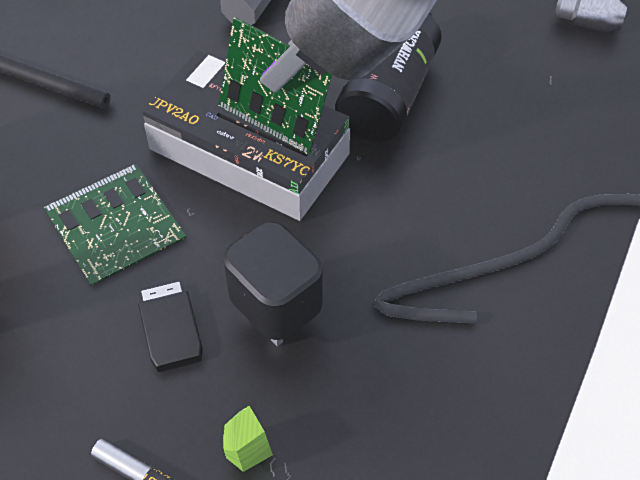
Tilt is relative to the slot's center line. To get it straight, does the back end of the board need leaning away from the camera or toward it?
Toward the camera
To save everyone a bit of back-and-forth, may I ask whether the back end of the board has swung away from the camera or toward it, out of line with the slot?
Away
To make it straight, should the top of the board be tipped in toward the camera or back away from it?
It should be tipped 4 degrees in toward the camera.
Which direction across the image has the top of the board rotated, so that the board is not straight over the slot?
Right
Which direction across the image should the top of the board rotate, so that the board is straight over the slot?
Left
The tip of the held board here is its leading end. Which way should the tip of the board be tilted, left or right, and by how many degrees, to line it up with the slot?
Right, 12 degrees
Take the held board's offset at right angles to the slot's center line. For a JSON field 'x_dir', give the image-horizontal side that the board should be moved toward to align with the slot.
left
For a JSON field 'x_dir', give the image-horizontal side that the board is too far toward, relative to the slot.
right
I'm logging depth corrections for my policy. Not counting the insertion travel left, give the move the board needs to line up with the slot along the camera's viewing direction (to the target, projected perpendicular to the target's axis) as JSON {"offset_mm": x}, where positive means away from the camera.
{"offset_mm": 1.7}
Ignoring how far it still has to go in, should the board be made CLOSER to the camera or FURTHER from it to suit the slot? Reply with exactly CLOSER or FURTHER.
FURTHER
